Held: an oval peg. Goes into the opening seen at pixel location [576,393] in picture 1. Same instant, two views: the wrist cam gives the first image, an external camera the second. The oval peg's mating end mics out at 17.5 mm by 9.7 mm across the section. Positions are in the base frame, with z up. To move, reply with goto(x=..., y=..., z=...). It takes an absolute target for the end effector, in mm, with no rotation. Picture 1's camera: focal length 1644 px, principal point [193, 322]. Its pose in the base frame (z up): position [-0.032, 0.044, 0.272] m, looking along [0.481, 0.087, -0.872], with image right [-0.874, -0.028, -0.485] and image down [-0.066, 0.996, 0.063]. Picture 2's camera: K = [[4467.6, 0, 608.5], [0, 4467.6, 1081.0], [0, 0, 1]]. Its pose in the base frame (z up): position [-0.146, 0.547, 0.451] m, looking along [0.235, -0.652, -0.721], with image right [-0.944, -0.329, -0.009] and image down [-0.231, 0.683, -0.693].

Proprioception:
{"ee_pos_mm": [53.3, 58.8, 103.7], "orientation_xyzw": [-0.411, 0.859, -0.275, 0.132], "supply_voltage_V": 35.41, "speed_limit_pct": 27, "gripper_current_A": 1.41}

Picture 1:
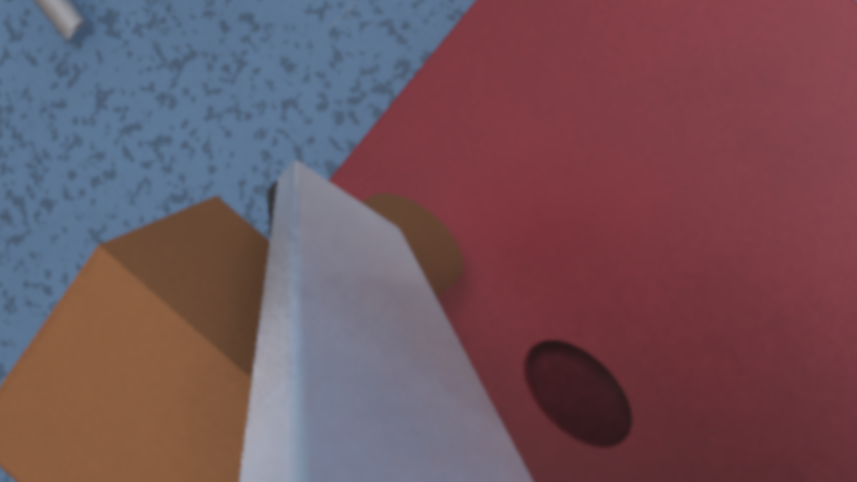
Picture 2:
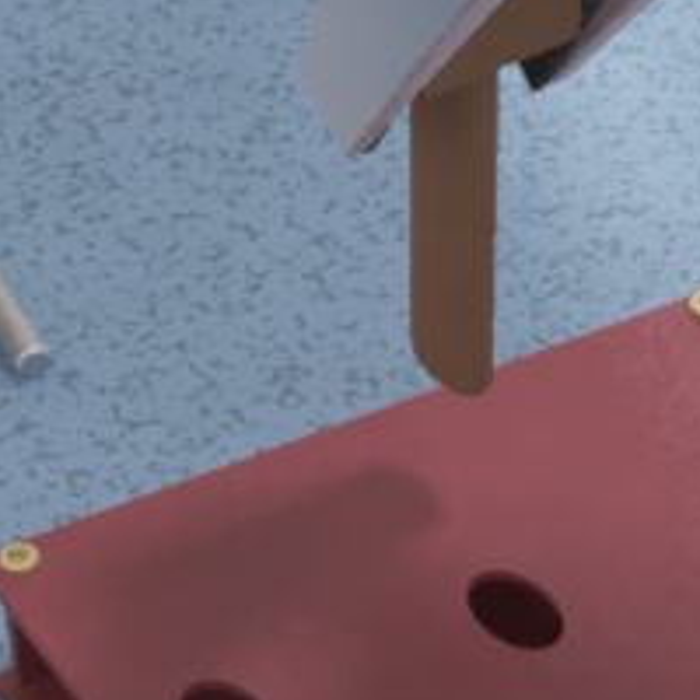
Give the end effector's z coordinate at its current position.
103.7 mm

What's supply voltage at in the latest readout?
35.41 V

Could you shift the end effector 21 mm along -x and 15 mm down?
goto(x=32.3, y=58.8, z=88.7)
